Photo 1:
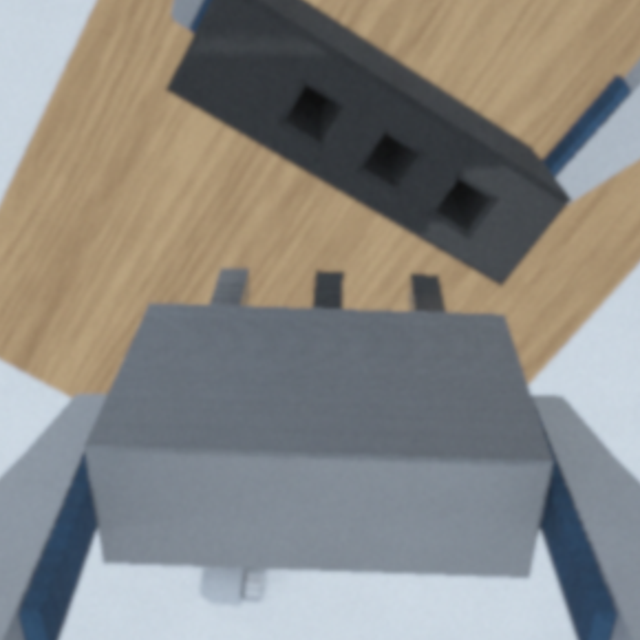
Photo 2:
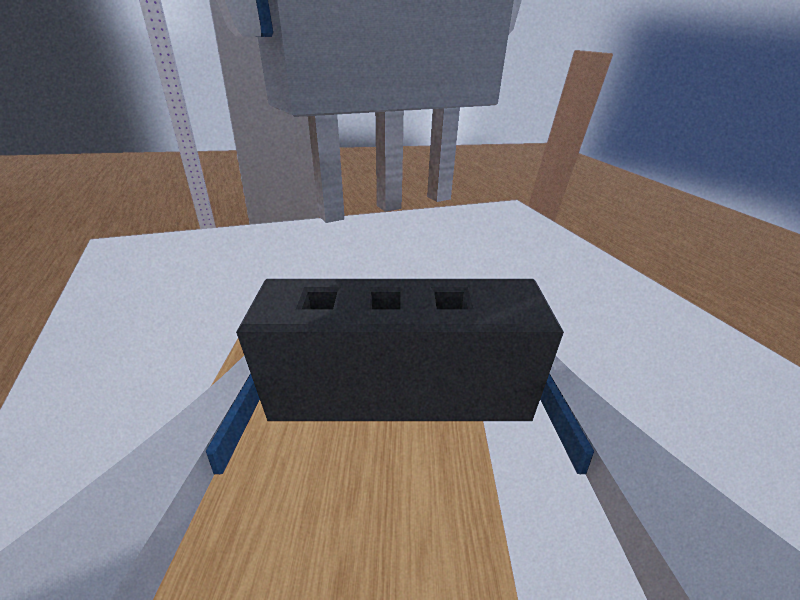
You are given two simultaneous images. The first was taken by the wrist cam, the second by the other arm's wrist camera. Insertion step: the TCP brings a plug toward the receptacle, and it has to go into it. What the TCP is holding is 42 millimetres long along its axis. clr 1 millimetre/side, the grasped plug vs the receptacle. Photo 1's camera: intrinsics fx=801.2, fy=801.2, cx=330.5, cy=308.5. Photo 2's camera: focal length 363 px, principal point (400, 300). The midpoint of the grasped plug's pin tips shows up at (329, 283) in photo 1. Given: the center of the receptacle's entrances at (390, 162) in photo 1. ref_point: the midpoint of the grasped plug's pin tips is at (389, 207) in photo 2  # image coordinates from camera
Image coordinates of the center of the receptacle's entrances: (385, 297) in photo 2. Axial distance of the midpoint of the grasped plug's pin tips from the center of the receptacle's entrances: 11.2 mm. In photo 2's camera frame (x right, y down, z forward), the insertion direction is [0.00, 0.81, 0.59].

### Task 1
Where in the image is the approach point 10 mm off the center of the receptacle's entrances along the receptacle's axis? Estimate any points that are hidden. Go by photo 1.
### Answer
(396, 188)

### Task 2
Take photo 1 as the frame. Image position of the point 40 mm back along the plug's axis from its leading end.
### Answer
(317, 502)

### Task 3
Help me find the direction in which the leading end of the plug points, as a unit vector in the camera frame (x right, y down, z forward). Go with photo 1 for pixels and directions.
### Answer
[0.02, -0.49, 0.87]

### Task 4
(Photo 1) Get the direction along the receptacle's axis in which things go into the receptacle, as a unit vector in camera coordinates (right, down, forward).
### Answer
[-0.01, -0.48, 0.88]

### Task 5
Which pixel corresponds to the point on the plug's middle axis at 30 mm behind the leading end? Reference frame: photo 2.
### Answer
(389, 14)

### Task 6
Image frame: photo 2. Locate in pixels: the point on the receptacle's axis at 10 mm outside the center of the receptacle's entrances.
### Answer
(383, 248)

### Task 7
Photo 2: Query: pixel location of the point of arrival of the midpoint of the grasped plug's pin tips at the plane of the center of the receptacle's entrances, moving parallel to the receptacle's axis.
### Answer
(390, 257)

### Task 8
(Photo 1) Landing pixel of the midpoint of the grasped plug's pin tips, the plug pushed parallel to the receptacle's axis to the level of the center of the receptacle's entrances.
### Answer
(328, 247)

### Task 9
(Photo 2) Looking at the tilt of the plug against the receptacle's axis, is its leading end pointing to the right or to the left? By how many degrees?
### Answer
left, 1°

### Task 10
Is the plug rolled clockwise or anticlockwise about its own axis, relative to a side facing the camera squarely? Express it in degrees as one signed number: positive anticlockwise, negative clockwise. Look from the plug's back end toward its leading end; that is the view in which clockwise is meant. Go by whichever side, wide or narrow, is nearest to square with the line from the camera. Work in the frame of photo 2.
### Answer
+29

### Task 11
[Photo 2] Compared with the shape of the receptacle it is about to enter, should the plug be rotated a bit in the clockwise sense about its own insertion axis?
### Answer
Yes

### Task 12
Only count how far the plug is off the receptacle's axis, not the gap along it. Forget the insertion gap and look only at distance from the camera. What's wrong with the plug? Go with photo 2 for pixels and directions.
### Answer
Too far from the camera.

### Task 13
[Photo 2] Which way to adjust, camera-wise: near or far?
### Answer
Near.

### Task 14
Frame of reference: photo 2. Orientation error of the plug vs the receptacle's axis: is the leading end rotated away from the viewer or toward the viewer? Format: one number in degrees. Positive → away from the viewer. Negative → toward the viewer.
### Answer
-2

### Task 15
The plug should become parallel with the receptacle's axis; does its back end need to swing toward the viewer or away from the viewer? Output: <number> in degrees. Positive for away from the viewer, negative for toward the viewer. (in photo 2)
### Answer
-2

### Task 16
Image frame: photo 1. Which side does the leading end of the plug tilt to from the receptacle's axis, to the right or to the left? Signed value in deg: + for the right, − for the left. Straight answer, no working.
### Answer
+2

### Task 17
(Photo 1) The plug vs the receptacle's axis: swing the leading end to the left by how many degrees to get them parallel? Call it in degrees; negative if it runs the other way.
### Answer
+2
